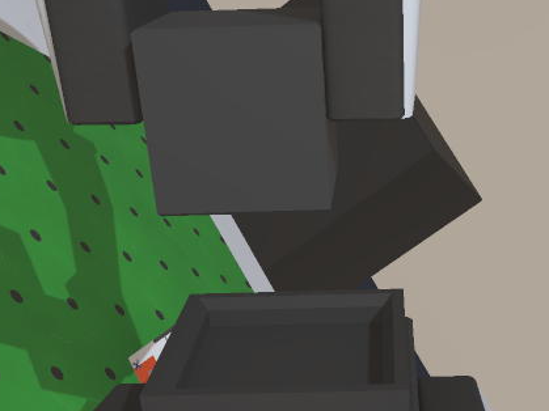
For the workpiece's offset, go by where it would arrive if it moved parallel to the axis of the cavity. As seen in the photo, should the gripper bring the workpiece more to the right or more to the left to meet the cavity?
It should bring it more to the right.

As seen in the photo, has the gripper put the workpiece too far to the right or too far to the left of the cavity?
It has put it too far to the left.
